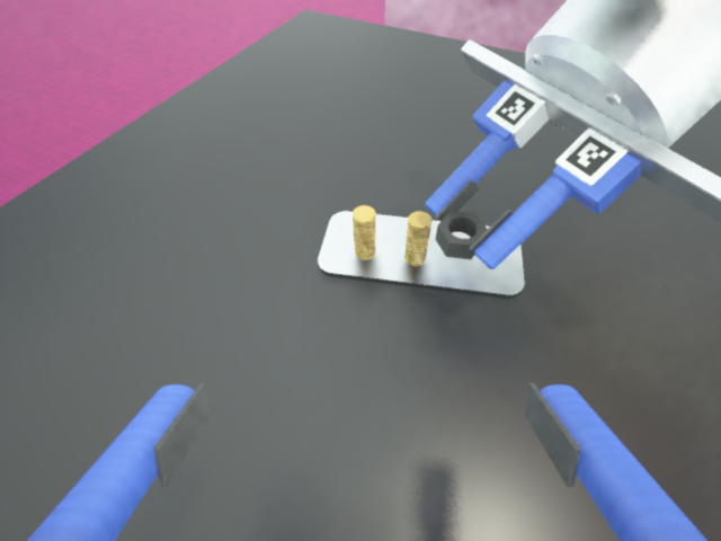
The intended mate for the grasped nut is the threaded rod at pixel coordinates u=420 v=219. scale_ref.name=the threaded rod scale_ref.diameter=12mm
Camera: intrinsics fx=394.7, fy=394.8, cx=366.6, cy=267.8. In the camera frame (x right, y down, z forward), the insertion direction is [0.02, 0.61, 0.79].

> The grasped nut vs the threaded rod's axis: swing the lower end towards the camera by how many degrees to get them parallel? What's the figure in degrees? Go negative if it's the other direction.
+1.5
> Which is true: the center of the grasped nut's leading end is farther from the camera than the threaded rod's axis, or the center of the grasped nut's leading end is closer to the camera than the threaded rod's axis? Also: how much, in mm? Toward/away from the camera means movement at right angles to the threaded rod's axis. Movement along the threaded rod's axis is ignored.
11.8 mm closer
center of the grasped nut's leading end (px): [459, 242]
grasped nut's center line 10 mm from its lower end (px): [462, 227]
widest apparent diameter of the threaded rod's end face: 24 px
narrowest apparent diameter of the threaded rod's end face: 17 px
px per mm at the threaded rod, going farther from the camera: 1.5
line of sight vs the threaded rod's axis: 45.1°
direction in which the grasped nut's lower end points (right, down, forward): [0.02, 0.59, 0.81]
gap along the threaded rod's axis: 0.9 mm
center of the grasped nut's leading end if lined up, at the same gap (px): [420, 217]
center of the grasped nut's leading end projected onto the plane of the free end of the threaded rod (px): [458, 243]
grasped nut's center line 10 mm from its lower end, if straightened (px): [462, 227]
